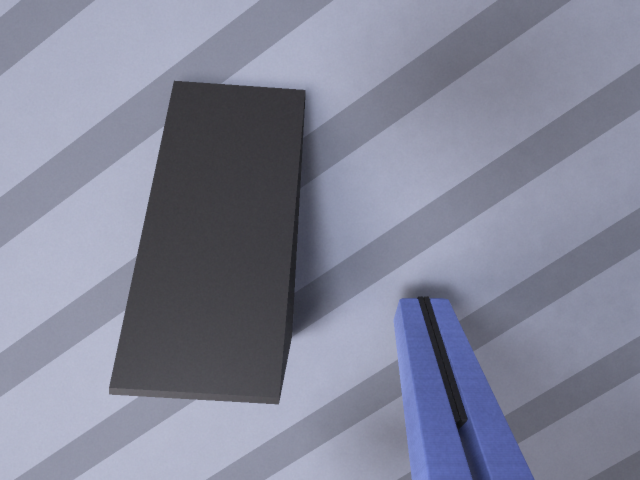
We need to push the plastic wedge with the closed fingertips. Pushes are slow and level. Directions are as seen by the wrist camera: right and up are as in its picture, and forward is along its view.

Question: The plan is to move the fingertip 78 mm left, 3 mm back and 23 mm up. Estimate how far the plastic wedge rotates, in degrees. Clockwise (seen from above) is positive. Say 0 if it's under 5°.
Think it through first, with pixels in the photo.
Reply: The push goes from (418, 306) to (208, 246).
In the photo, it goes mostly left.
The center of mass is at (226, 259). Projected to the push's height, it's at (232, 255).
The push's line passes through the center of mass.
Pushing left, through the center of mass, slides it with almost no turn.
Answer: 0
